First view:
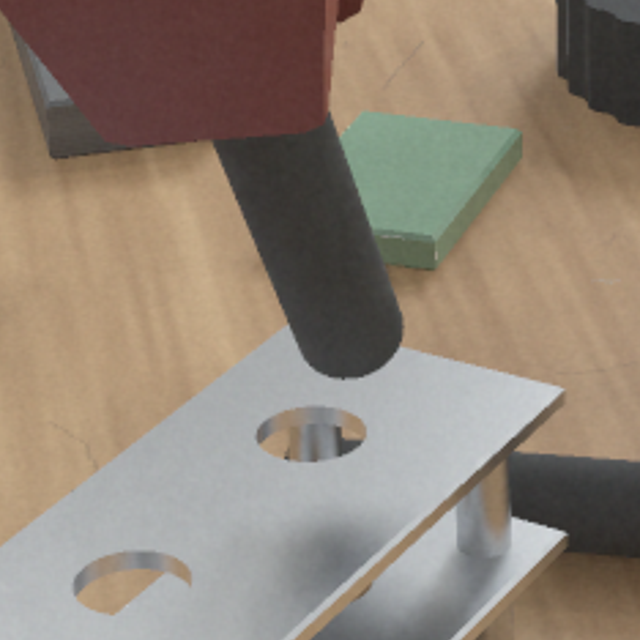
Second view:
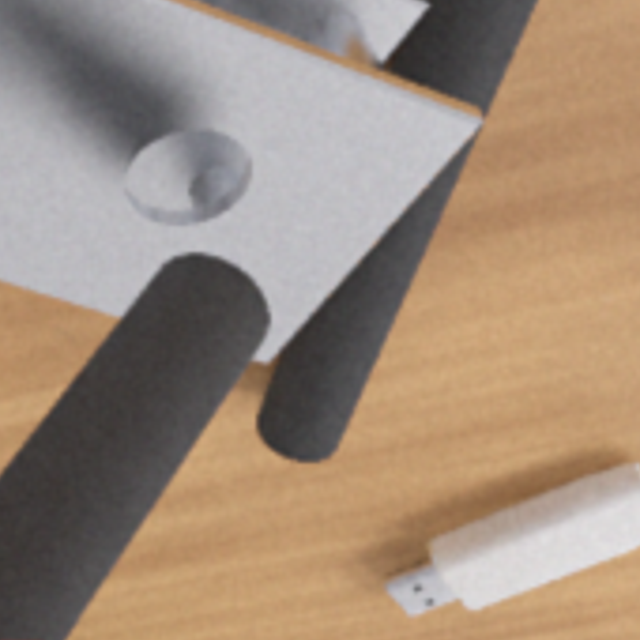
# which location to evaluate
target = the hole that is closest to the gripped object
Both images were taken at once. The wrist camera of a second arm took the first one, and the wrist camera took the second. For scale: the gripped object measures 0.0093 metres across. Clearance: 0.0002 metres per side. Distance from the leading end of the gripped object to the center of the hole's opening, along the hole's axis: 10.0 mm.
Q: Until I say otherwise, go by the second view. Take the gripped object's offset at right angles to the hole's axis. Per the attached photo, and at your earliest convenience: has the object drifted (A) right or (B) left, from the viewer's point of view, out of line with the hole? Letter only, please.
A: B
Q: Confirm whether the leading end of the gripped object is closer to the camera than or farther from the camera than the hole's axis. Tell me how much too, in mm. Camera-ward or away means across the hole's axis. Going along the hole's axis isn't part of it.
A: Farther, 3.8 mm
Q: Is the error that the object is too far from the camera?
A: Yes
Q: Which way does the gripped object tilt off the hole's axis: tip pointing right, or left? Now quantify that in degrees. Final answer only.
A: Right, 30 degrees
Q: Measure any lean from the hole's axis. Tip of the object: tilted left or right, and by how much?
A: Right by 30°
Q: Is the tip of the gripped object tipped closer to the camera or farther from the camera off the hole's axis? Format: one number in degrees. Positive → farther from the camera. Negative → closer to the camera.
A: 17
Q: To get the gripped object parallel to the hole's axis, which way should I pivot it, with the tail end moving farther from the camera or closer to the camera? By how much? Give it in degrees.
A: Farther, 17 degrees
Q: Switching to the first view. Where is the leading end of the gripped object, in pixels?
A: (350,331)
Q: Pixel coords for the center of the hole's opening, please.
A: (311,433)
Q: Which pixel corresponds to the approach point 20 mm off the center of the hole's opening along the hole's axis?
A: (300,227)
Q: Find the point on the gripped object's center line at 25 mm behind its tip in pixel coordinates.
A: (291,180)
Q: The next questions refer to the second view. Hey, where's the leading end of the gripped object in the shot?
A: (209,306)
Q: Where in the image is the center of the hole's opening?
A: (188,178)
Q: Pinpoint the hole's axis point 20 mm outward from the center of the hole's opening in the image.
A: (238,370)
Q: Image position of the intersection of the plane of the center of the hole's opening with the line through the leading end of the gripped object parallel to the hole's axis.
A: (187,216)
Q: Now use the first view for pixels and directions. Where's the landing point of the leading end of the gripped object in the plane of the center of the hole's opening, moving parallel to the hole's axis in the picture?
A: (355,432)
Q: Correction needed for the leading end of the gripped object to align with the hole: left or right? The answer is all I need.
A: Left
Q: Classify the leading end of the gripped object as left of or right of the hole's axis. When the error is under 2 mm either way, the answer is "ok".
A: Right
